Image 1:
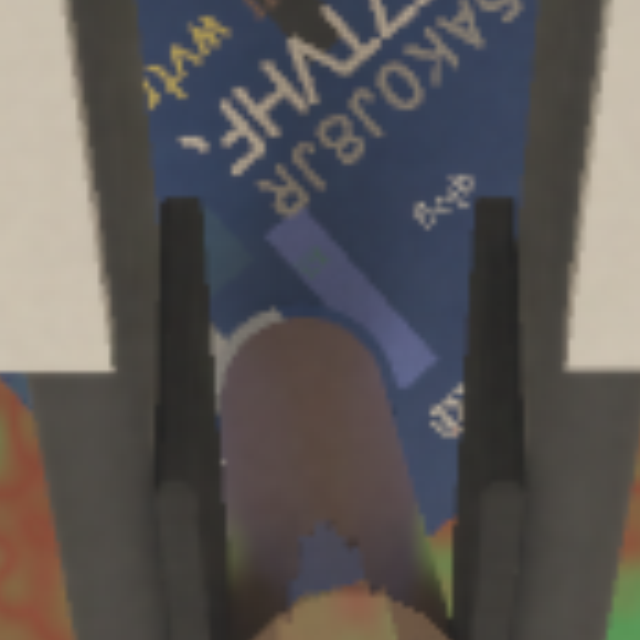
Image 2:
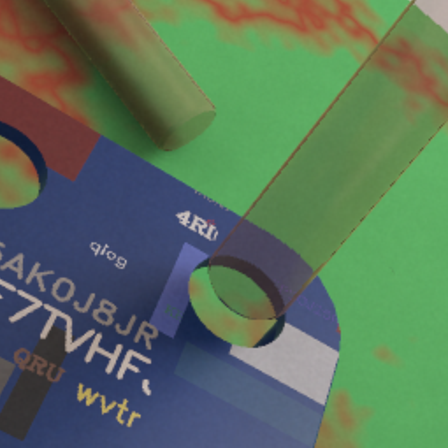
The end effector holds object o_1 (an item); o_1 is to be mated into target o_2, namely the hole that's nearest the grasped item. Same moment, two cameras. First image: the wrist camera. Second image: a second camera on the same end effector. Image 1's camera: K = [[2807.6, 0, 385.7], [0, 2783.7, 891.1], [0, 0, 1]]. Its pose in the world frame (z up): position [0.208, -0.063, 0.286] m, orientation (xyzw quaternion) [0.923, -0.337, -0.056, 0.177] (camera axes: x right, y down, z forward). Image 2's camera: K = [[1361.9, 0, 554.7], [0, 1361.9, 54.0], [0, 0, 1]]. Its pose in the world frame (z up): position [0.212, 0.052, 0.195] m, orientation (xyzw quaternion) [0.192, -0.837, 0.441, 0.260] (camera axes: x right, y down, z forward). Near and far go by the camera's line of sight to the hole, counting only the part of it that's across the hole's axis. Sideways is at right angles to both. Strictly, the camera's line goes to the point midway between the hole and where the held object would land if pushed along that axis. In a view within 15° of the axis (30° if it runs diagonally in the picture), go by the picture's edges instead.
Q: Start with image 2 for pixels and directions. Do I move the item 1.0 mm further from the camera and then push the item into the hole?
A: Yes. It's already straight, so go ahead.
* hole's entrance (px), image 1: (302, 399)
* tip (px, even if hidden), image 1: (302, 396)
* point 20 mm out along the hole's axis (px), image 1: (300, 447)
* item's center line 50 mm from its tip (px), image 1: (325, 545)
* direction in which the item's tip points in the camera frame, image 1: [-0.06, -0.37, 0.93]
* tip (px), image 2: (247, 285)
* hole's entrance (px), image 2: (238, 300)
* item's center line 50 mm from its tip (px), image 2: (428, 63)
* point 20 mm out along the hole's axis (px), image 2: (306, 225)
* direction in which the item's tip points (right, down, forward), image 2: [-0.59, 0.67, 0.45]
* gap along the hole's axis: 4.6 mm
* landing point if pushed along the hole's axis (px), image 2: (232, 302)
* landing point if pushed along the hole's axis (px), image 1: (302, 386)
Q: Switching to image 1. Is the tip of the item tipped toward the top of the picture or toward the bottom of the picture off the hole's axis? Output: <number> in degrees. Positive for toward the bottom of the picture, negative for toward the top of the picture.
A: -1
